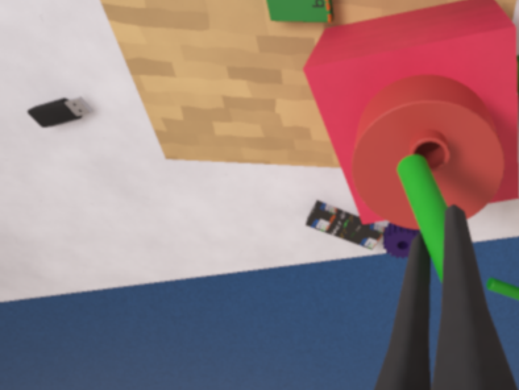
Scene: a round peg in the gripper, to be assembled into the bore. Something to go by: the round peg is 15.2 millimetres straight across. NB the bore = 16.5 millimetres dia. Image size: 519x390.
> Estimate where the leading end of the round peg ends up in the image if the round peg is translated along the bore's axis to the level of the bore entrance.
[410, 153]
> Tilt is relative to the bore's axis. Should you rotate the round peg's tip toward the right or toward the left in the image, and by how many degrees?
Toward the right, 14.7°
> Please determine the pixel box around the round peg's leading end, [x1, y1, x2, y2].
[399, 155, 423, 174]
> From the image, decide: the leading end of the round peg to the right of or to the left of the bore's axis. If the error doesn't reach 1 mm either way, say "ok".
Left
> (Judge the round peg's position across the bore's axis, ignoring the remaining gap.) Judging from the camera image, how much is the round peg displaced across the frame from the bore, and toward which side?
9.8 mm toward the left
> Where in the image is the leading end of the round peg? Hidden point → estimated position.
[411, 165]
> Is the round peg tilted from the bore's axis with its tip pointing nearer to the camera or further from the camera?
Nearer
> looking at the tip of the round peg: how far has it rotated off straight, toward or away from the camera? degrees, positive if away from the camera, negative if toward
-9.2°
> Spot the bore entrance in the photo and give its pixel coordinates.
[429, 156]
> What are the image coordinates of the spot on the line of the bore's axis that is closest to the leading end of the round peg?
[431, 168]
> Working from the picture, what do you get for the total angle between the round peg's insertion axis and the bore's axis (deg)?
17.3°
